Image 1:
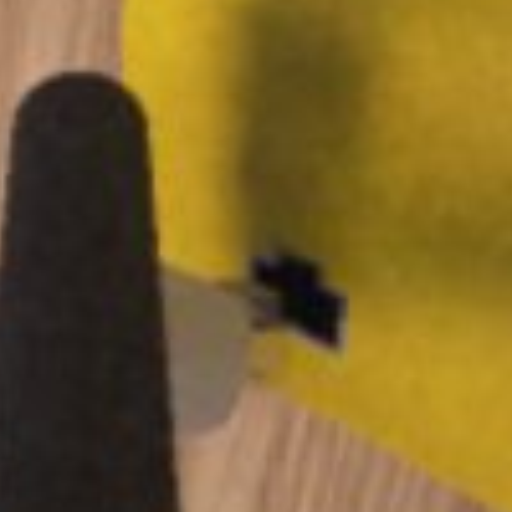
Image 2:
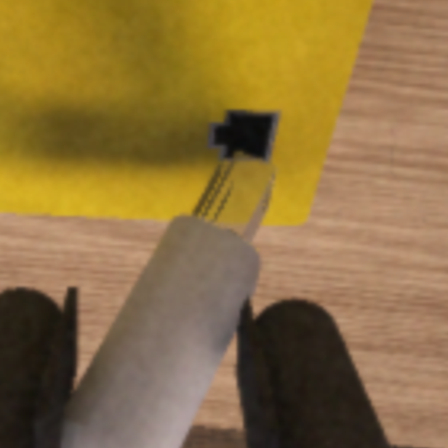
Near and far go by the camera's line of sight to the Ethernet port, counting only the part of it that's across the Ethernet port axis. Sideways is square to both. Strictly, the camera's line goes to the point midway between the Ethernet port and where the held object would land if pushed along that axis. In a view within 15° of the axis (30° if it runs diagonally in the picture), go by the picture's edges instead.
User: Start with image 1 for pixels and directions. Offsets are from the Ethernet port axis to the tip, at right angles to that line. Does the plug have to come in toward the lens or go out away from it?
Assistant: in
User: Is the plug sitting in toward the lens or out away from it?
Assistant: out
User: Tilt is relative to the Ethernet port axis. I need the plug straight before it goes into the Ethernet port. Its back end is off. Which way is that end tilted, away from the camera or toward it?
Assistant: Toward the camera.
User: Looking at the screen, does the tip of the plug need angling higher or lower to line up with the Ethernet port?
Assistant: Higher
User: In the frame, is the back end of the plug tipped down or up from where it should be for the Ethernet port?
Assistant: up
